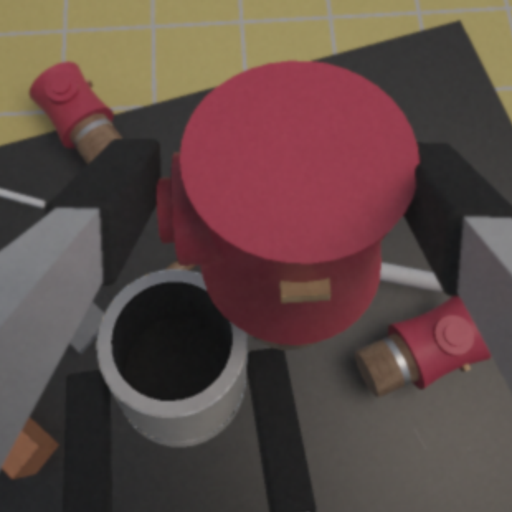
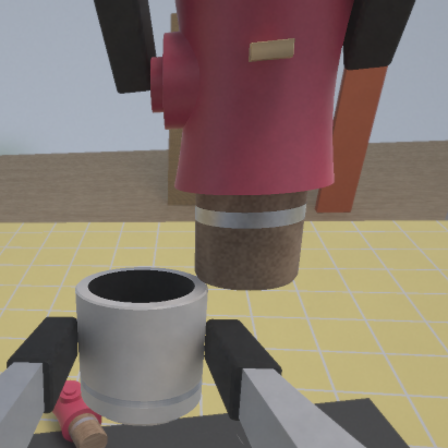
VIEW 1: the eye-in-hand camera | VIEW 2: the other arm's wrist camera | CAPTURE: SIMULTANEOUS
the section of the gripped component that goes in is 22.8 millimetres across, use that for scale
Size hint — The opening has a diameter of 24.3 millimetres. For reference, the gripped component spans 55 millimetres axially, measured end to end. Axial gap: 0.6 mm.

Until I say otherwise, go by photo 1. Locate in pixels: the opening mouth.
(171, 338)
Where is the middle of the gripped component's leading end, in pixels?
(286, 295)
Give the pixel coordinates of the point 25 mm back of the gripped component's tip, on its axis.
(290, 245)
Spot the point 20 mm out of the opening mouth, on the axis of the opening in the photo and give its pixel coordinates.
(162, 300)
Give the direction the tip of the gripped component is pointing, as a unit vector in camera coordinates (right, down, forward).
[0.06, 0.53, 0.85]
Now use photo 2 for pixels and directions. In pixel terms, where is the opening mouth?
(140, 284)
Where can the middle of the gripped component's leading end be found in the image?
(244, 274)
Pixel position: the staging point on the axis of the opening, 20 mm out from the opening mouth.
(141, 194)
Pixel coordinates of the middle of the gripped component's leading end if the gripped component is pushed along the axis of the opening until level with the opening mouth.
(244, 276)
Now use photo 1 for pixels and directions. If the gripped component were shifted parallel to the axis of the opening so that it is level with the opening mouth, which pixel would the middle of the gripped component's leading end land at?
(286, 296)
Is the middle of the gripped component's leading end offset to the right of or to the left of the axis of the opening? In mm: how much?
23.3 mm right
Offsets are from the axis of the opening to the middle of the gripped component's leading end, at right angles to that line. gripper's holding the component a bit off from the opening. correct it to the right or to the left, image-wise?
to the left
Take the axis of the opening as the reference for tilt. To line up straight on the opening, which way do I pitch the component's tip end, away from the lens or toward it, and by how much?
Toward the lens, 2°
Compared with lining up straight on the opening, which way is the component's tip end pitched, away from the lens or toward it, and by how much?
Away from the lens, 2°
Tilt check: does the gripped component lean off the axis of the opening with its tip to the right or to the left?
right
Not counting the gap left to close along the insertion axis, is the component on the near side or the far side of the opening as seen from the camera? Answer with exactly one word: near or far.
far
